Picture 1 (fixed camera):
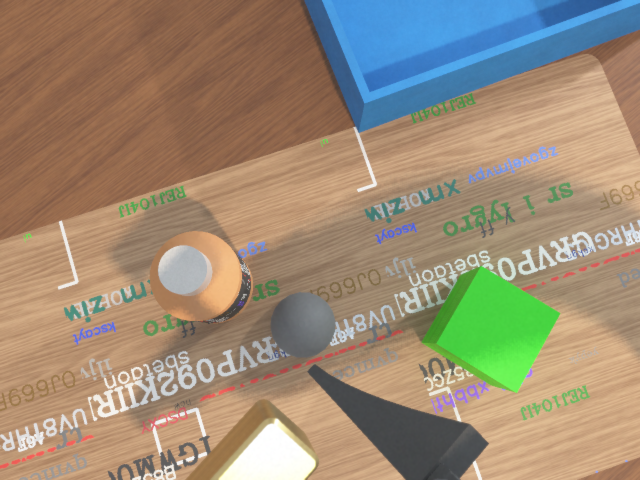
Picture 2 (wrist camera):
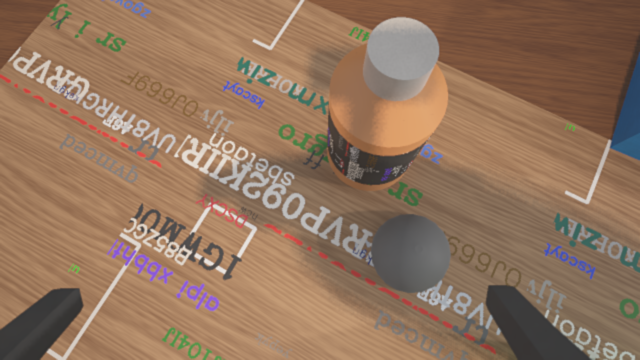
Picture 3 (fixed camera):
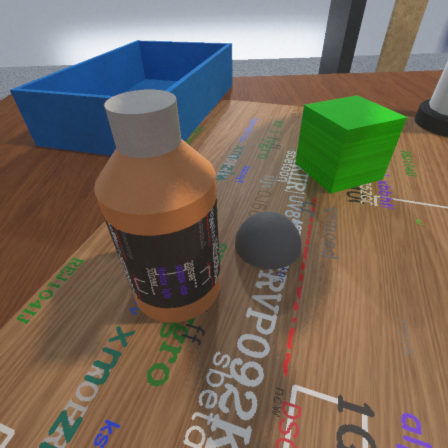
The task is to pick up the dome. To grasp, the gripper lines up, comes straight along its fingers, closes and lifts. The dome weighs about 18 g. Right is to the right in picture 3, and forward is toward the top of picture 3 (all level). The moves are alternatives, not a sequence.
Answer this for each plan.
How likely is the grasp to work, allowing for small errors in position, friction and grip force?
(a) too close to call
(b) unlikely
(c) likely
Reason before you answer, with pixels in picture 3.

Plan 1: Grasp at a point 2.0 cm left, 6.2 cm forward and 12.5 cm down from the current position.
Open fingertips: [271, 175] and [324, 266]
Their height above the table: 2.8 cm
Way in: clear.
Between the pads: nothing. They close 0.7 cm short of it.
Answer: b

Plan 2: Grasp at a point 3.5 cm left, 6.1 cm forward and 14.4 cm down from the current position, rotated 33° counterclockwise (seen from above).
Open fingertips: [222, 204] and [328, 271]
Their height above the table: 0.9 cm
Way in: clear.
The fingers overlap it by 1.6 cm from their tips.
Width at the pads: 4.5 cm
Once gripped, the pads press on it about 25° from head-on.
Weight: about 18 g
Center of mass: [268, 235]
The pads can hold that.
Answer: c
